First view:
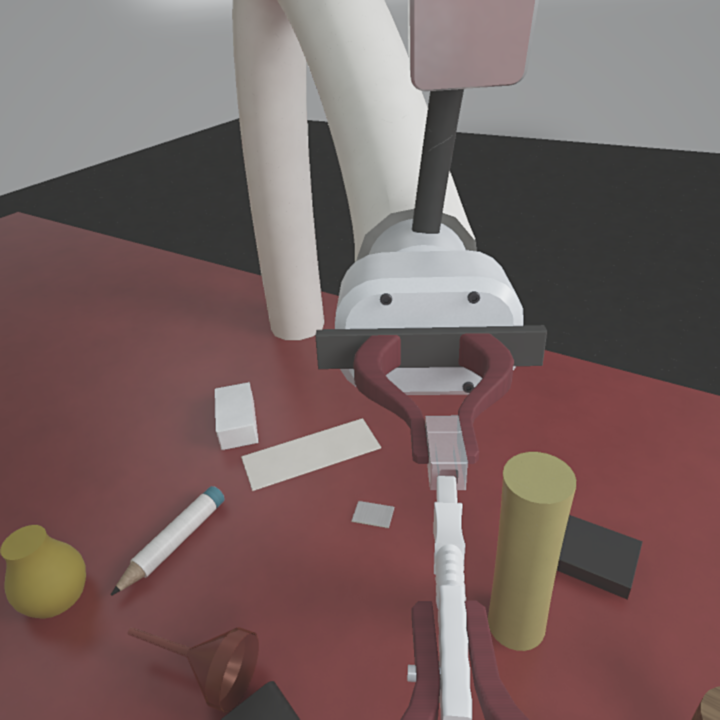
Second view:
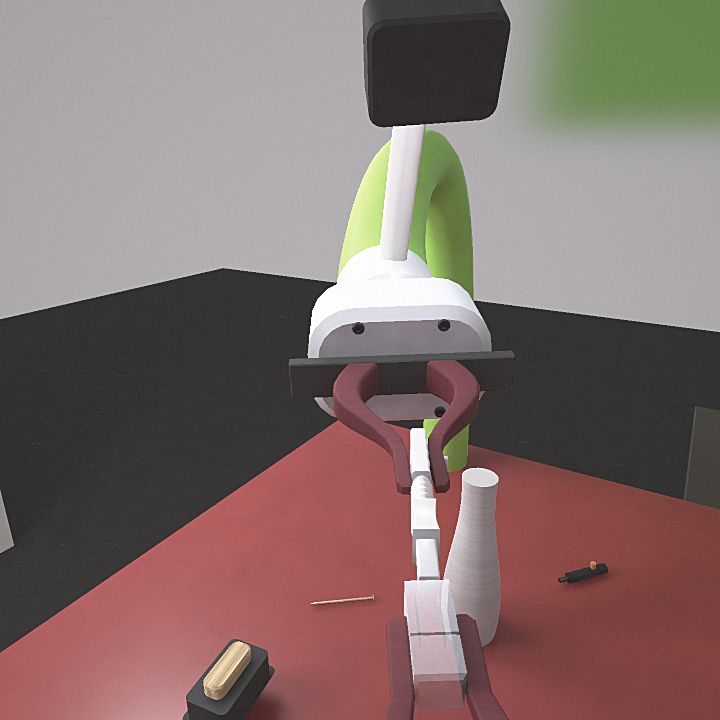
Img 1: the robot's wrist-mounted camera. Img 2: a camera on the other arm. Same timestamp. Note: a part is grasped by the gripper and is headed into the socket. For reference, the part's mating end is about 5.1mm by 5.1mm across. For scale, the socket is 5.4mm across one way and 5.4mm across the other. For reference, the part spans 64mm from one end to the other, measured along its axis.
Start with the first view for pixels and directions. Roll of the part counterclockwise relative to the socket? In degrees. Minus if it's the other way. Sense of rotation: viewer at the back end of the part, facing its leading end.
0
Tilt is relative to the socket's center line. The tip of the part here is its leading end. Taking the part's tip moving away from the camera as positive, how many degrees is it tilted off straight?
-3°
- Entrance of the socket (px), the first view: (448, 477)
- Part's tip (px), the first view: (445, 482)
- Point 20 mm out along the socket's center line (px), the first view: (456, 529)
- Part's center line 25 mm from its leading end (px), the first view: (448, 556)
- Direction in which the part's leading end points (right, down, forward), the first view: [0.10, -0.53, 0.84]
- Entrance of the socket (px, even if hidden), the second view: (425, 594)
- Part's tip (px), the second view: (429, 584)
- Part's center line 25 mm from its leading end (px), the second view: (423, 517)
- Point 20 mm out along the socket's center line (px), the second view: (417, 533)
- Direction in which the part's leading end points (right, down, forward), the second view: [-0.05, 0.38, -0.92]
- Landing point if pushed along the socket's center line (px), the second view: (430, 593)
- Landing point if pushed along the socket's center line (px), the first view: (445, 476)
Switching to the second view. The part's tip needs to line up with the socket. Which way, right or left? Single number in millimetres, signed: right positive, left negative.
-1
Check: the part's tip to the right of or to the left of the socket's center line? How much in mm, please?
1 mm right
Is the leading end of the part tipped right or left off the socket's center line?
Left
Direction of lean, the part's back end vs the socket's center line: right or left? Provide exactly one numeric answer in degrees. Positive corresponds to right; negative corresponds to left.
3
